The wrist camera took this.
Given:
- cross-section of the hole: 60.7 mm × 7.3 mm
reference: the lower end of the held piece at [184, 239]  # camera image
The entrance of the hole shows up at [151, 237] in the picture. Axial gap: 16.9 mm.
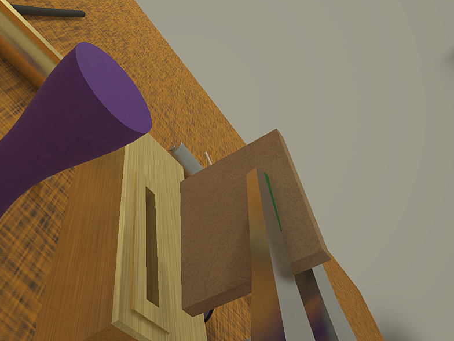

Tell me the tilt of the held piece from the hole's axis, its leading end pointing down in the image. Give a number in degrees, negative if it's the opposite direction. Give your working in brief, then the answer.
Leading end at [184, 239]
50 mm back along its center line: [299, 182]
If it were straight, that would be at [294, 172]
The difference has a component of 11.0 px down in the image
At about 2.92 px/mm, that's 11.0 / 2.92 = 3.8 mm
Its rear end leans asin(3.8 / 50) = 4° that way, so its leading end points up in the image
Final answer: -4

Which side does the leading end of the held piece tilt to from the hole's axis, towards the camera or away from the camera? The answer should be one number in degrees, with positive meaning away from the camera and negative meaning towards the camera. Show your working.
If it were straight, the held piece would be seen about 66° from end-on
It's seen about 63° from end-on
Its rear end leans 66 - 63 = 3° towards the camera, so its leading end points away from the camera
Final answer: 3

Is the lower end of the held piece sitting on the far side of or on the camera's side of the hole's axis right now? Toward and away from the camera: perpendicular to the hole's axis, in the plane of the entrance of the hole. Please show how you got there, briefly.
Leading end at [184, 239], hole at [151, 237]
Gap along the axis ≈ 16.9 mm
Pushed straight in, it lands at [151, 259]
Its miss has a component of 9.7 px towards the camera
Scale that way ≈ 1.18 px/mm
Offset = 9.7 / 1.18 = 8.2 mm
Final answer: Camera's side
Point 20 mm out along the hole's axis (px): [188, 214]
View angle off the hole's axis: 62°
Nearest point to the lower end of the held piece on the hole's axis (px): [182, 218]
